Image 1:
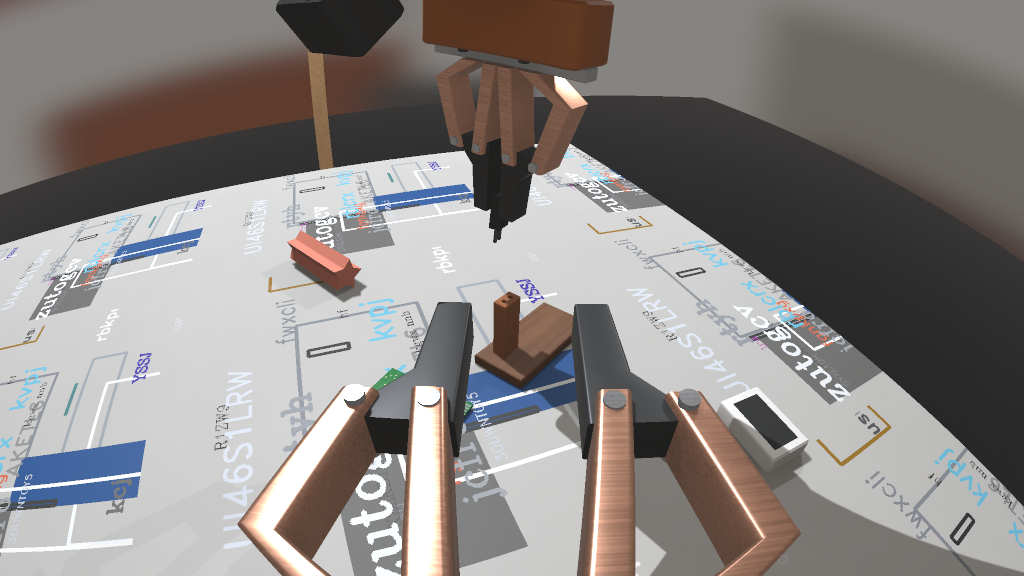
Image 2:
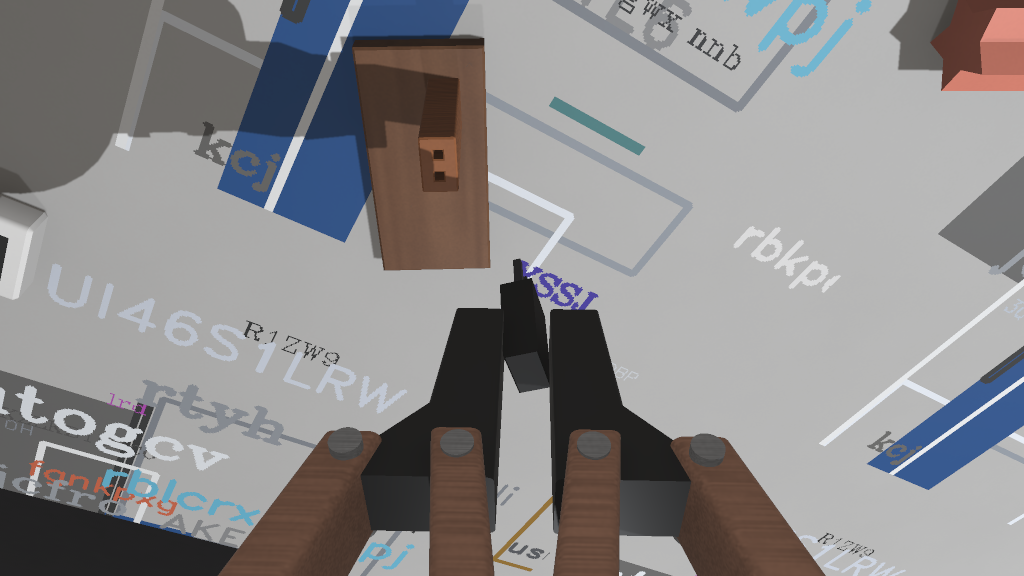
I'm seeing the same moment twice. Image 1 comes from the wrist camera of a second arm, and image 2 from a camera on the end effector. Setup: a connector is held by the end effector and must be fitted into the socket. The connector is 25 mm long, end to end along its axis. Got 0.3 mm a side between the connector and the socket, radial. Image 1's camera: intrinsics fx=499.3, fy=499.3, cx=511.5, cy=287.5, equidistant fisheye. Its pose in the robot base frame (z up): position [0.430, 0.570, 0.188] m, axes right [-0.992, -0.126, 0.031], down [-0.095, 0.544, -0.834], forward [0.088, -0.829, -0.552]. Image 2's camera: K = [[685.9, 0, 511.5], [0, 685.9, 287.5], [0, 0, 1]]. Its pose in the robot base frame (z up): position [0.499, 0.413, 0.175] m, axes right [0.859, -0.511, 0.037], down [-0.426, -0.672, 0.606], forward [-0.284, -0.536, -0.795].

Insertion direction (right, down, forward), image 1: [-0.03, 0.83, 0.55]
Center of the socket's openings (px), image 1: (507, 298)
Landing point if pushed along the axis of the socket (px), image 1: (496, 278)

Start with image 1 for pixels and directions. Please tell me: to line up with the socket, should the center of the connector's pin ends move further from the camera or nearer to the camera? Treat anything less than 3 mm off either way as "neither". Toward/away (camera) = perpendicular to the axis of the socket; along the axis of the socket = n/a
Nearer

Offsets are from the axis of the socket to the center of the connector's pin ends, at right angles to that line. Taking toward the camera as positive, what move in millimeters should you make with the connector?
19.1 mm

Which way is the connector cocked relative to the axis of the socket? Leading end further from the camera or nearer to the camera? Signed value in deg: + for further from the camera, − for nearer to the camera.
-7

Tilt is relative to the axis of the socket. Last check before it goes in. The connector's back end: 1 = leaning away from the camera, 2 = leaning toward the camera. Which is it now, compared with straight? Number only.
1
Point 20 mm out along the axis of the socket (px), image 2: (433, 214)
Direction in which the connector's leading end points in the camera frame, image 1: [-0.12, 0.89, 0.44]
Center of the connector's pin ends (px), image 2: (520, 270)
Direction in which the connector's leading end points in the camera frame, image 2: [-0.04, -0.72, 0.70]

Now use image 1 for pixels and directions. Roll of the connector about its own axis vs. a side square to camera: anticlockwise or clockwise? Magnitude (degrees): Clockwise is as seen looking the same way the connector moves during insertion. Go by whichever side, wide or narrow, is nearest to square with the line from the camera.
Hard to tell from this view: somewhere between 42 deg clockwise and 9 deg clockwise. I'd look again from closer, or from another side.
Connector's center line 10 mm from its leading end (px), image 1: (498, 223)
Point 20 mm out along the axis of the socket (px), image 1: (508, 265)
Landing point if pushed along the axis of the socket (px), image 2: (515, 209)
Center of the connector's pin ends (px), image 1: (496, 240)

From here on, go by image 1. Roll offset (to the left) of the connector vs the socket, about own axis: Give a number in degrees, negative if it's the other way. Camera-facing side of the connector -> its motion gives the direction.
-15

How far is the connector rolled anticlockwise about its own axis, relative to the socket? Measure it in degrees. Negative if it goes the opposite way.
+15

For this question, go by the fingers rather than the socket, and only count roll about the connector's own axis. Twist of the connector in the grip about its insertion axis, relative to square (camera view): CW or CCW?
CCW

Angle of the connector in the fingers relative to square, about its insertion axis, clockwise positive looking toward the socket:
-14°

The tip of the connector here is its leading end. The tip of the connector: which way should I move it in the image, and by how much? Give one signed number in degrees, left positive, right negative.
-5°

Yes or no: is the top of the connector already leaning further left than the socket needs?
no
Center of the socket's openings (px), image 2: (438, 166)

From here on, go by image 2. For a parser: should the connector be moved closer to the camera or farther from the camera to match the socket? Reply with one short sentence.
It should be moved closer to the camera.

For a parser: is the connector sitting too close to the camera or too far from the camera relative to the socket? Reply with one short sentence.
It is too far from the camera.

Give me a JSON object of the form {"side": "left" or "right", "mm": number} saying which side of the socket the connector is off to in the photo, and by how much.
{"side": "right", "mm": 17.0}

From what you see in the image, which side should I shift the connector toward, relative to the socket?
The left
